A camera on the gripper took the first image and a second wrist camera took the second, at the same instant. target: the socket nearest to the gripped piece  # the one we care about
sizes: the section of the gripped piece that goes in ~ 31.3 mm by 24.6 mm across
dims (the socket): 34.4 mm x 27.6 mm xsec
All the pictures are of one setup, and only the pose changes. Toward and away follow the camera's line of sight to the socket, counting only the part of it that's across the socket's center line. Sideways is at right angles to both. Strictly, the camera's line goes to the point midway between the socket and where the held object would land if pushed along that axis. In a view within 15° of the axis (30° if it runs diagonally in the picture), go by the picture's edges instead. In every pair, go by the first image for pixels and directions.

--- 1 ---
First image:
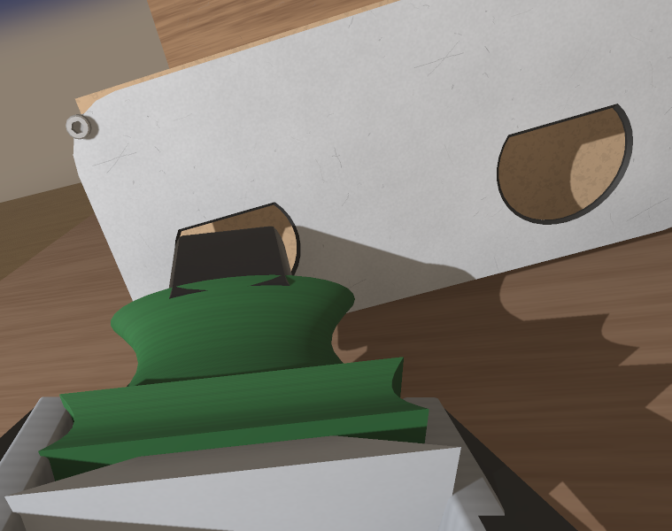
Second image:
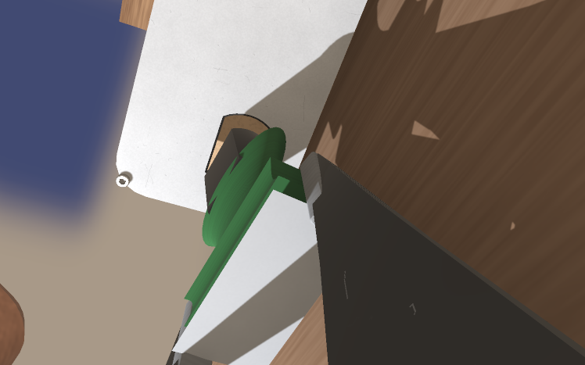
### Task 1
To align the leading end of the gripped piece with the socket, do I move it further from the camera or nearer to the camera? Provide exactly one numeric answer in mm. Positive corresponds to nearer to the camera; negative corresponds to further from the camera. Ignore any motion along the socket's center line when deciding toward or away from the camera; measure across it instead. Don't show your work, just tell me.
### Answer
0.1
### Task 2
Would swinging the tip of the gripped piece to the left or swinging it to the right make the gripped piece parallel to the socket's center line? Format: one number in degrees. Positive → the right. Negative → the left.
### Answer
2
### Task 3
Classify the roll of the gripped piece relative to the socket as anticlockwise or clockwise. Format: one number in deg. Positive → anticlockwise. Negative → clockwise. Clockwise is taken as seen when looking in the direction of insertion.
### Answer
-11
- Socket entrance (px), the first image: (237,252)

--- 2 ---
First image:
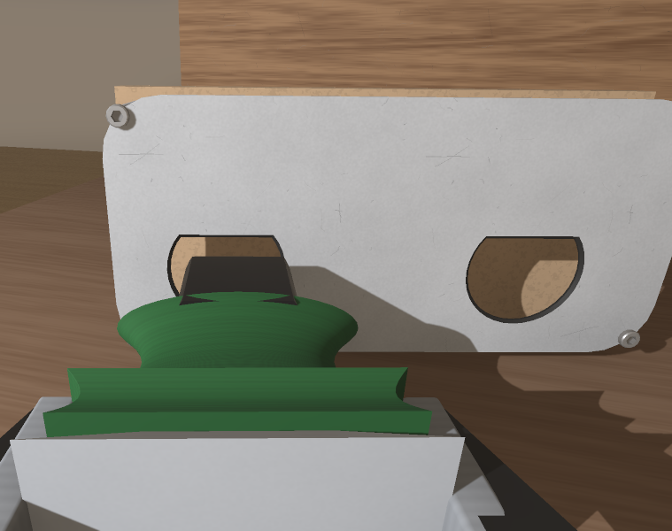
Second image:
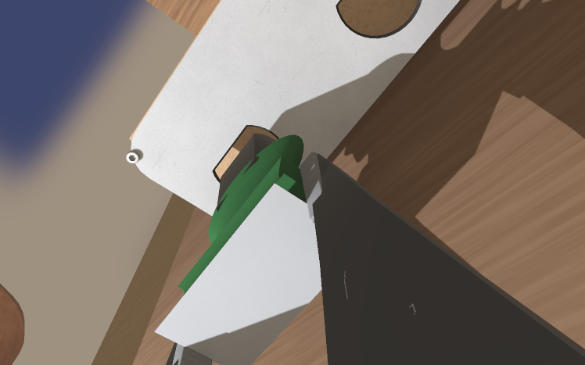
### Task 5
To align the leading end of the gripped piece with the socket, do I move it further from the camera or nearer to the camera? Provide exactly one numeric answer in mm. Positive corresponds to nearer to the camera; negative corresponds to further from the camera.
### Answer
0.1
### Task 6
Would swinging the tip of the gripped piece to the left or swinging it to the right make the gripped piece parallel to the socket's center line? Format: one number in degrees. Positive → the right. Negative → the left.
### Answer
0
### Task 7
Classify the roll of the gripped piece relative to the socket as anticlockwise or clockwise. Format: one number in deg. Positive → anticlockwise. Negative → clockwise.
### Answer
0
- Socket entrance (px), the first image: (226,270)

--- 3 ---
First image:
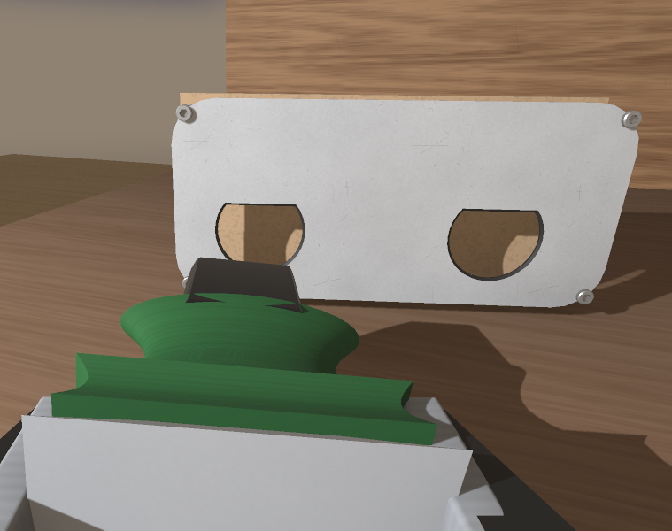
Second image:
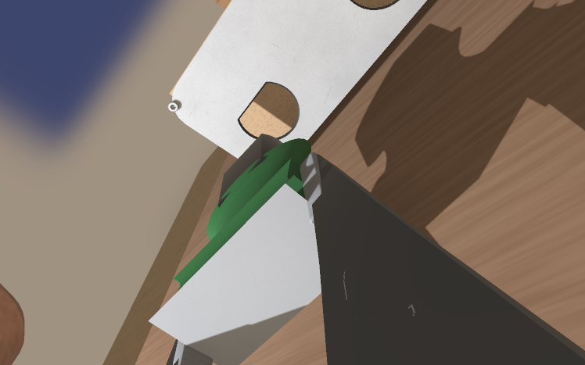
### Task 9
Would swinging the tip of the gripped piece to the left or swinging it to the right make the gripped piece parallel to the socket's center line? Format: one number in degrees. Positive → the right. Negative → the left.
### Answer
4
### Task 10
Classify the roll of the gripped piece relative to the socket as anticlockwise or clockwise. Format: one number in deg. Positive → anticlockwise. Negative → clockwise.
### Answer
-5
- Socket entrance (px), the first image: (259,231)

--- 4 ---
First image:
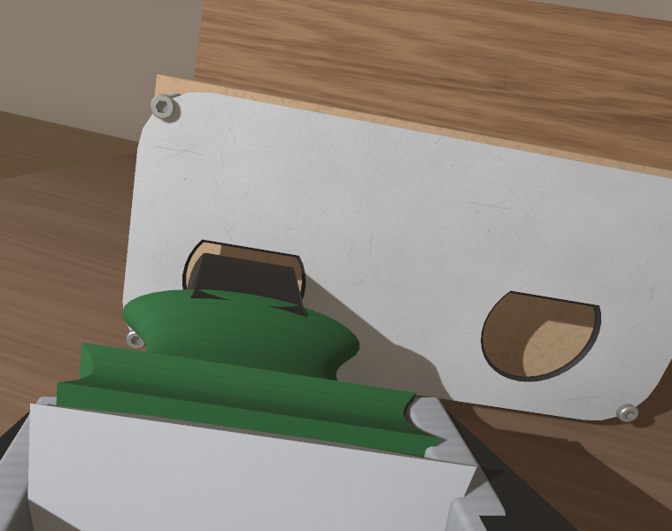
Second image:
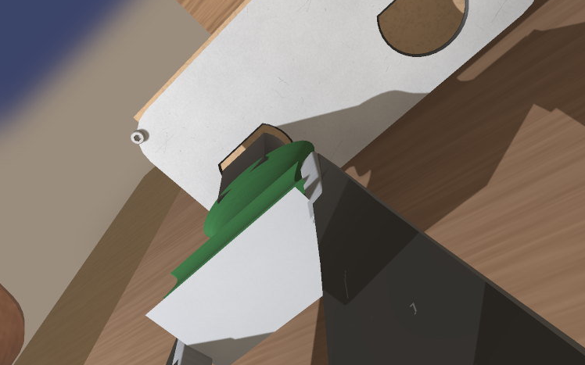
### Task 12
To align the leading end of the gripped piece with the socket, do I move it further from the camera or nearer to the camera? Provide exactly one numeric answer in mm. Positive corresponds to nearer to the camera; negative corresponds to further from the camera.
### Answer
0.0
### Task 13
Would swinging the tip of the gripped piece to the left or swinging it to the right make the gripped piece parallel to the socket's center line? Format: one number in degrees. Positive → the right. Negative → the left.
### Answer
0
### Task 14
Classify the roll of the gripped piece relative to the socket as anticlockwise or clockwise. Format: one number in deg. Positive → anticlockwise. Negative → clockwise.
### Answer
0
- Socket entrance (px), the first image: (244,283)

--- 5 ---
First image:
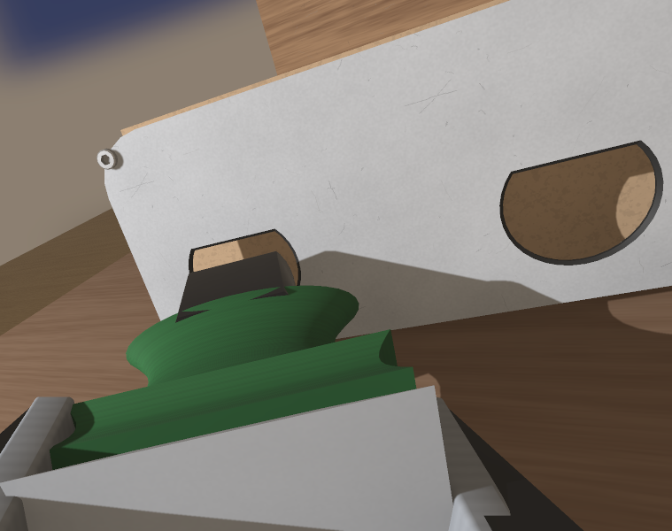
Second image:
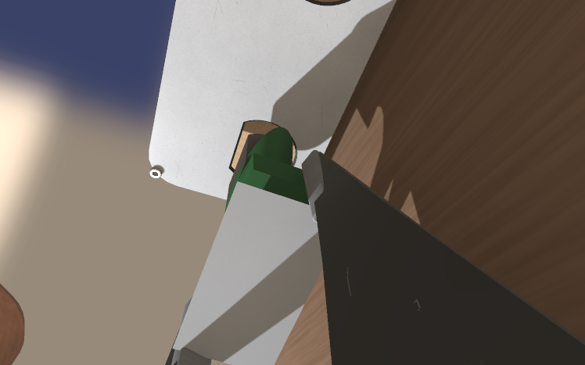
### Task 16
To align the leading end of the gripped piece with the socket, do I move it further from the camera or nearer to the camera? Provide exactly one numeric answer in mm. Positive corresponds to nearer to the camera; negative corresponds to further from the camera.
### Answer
-1.7
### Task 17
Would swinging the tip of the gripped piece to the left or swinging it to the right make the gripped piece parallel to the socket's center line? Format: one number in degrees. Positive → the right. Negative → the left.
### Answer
11
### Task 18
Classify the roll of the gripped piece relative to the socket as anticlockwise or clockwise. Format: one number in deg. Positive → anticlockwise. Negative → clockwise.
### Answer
-3
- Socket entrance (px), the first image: (243,272)
